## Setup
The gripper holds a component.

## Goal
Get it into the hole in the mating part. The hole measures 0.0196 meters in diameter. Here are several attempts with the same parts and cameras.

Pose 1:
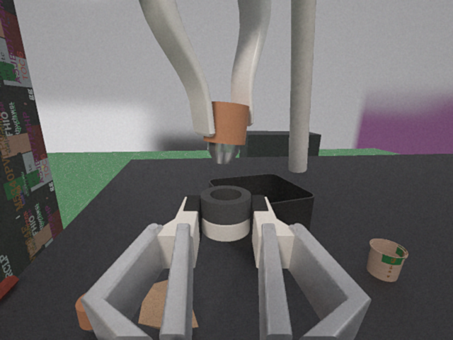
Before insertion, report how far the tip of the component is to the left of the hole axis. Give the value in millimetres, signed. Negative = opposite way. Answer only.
2

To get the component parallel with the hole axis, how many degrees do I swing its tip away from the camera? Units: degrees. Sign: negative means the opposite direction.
5

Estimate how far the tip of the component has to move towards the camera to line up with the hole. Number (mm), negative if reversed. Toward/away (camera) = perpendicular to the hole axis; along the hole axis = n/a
-2

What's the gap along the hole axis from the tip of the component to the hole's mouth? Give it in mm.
20 mm

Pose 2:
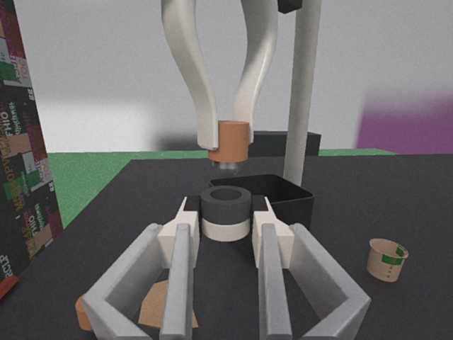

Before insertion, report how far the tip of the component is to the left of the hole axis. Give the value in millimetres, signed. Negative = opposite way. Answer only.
-1

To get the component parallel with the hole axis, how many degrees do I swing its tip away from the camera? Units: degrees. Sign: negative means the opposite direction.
-1

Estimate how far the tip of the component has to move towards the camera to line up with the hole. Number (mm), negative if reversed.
4

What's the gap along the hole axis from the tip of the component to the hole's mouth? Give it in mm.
11 mm

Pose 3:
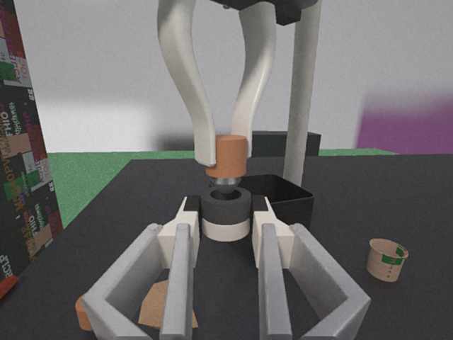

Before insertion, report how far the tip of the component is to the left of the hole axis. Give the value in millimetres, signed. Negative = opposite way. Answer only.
0

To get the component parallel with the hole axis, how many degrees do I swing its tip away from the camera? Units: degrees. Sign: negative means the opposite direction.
0

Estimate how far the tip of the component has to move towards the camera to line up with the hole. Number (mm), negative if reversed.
0

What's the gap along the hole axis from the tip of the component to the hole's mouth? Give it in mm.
2 mm

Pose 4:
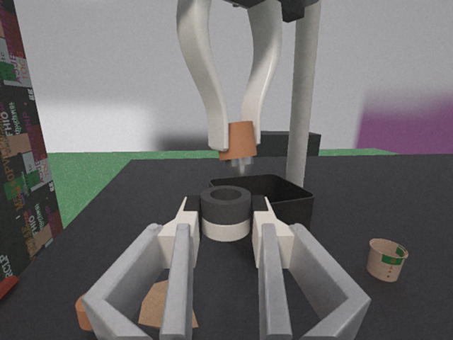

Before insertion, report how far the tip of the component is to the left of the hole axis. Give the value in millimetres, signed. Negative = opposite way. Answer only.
-9

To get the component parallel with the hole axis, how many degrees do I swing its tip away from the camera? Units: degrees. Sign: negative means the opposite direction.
10

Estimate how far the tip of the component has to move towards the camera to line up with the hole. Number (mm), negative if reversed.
9

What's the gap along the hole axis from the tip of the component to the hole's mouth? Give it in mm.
9 mm

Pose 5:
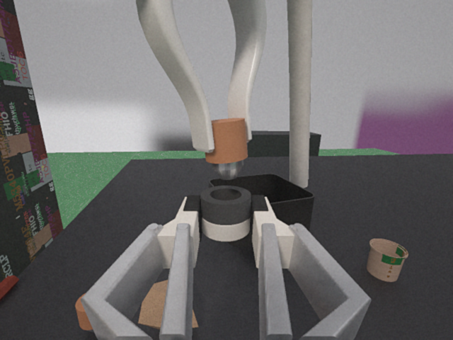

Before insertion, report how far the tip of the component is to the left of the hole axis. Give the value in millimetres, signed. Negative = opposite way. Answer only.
-2

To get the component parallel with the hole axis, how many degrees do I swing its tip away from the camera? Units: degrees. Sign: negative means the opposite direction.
-1

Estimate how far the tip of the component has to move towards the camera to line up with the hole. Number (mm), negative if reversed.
-3

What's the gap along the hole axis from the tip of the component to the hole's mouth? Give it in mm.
12 mm

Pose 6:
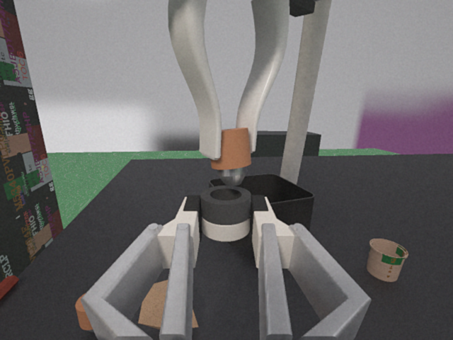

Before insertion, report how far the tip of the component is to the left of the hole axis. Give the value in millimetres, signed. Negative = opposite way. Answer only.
-5

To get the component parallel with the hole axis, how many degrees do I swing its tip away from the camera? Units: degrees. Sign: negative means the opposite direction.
3

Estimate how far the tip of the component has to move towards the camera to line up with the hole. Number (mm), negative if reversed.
1

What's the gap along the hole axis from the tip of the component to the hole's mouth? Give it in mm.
6 mm

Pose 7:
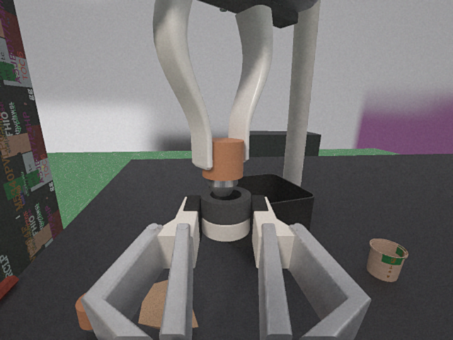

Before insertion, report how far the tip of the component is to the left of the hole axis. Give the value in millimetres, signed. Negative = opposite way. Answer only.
2

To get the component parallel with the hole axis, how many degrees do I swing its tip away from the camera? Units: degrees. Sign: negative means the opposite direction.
2

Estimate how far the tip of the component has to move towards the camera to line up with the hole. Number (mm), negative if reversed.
-1

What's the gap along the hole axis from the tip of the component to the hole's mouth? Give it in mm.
1 mm

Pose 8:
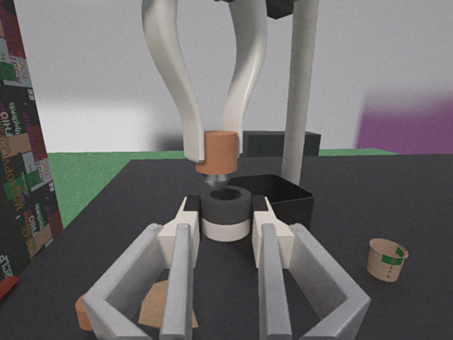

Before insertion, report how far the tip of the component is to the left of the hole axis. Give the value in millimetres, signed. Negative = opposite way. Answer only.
6

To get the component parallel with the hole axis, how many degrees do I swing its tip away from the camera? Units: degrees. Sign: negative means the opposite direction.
0

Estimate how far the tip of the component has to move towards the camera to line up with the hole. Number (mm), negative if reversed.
-2

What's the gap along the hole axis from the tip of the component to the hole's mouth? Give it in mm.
5 mm
